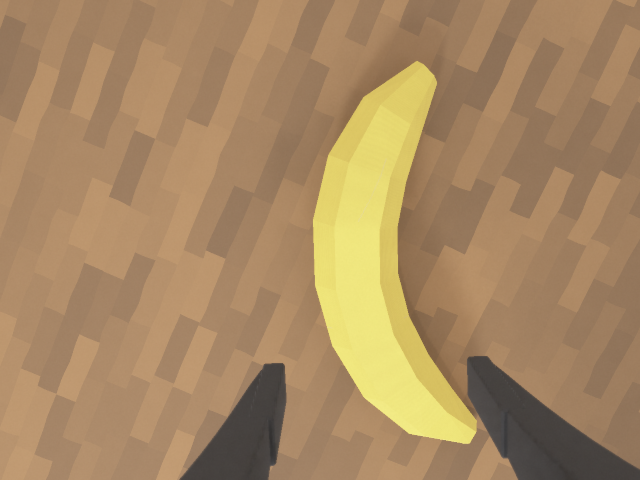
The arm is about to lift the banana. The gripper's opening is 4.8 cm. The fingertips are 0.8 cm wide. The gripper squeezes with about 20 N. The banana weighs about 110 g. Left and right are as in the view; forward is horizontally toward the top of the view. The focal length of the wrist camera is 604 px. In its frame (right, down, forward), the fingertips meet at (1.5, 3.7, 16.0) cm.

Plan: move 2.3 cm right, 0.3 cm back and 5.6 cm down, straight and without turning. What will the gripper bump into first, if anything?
Nothing

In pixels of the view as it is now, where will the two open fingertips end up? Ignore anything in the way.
(360, 329) and (494, 324)

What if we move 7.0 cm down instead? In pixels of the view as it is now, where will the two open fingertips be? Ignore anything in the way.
(298, 310) and (425, 306)

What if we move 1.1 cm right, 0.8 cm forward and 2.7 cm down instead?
(326, 323) and (482, 317)

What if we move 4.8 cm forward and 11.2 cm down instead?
(303, 178) and (413, 174)

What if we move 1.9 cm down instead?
(288, 356) and (450, 351)
